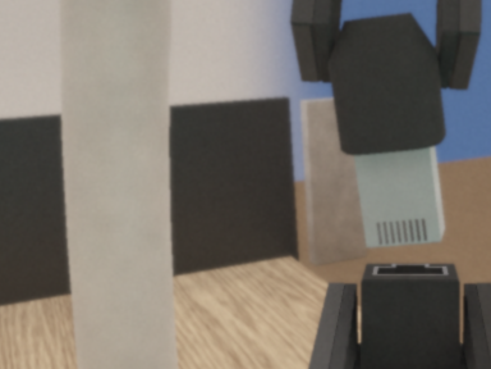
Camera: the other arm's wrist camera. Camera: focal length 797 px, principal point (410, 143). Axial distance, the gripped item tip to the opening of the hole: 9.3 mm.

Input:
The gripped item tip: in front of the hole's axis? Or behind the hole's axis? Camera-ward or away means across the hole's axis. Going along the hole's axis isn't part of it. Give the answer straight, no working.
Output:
in front
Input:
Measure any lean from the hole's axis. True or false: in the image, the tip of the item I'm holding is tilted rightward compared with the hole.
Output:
True
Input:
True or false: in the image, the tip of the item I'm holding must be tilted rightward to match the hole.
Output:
False
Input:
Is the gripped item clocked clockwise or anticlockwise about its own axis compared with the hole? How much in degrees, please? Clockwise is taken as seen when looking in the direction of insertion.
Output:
8 degrees clockwise
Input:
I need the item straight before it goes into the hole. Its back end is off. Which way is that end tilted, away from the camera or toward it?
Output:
Toward the camera.
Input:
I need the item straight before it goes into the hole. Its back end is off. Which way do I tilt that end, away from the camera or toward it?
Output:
Away from the camera.
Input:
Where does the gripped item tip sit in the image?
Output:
(406, 239)
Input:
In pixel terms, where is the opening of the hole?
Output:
(410, 270)
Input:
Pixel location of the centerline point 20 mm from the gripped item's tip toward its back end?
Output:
(390, 113)
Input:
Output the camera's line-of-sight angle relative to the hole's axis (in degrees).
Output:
79
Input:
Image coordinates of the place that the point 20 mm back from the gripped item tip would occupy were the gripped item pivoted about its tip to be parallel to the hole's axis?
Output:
(406, 111)
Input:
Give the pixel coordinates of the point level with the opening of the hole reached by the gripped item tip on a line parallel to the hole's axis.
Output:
(406, 298)
